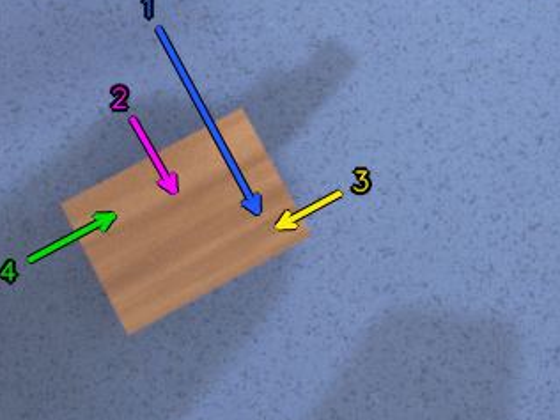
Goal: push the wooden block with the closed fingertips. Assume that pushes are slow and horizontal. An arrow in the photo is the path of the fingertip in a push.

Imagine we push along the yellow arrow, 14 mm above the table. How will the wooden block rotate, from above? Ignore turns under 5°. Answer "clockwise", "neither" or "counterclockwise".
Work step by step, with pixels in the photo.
The push goes from [339, 193] to [278, 226].
In the photo, it goes mostly left.
The center of mass is at [188, 217].
The push's line passes below the center of mass.
Pushing left, below the center of mass, turns it clockwise.
Answer: clockwise
